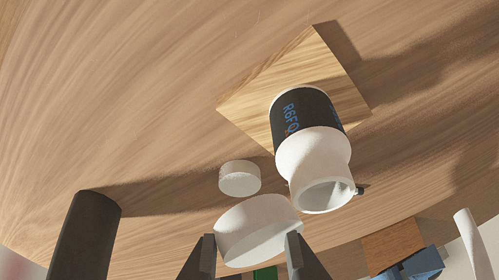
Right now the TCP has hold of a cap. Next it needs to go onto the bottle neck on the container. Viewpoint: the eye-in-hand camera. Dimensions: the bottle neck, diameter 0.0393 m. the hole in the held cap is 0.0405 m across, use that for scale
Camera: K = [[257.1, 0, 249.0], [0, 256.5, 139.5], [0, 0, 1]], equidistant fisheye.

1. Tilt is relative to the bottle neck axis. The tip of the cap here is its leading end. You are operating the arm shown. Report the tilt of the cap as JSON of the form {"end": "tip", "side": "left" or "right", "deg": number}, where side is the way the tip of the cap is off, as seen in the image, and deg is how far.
{"end": "tip", "side": "left", "deg": 21}
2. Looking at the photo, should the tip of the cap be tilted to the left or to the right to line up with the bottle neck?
To the right.
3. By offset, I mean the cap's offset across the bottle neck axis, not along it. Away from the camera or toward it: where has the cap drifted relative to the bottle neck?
Toward it
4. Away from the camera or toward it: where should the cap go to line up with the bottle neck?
Away from it
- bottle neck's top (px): (324, 197)
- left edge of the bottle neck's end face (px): (293, 203)
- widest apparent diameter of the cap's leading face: 83 px
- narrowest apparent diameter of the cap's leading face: 38 px
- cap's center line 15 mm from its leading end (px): (263, 243)
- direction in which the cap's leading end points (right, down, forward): [-0.39, -0.62, 0.68]
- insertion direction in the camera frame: [-0.03, -0.69, 0.72]
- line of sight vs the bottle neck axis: 59 degrees
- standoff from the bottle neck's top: 1.25 cm
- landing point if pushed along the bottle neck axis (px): (251, 201)
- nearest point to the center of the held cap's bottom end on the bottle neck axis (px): (328, 216)
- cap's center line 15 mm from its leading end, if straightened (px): (253, 245)
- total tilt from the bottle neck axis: 21 degrees
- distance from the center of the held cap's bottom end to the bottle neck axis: 4.32 cm
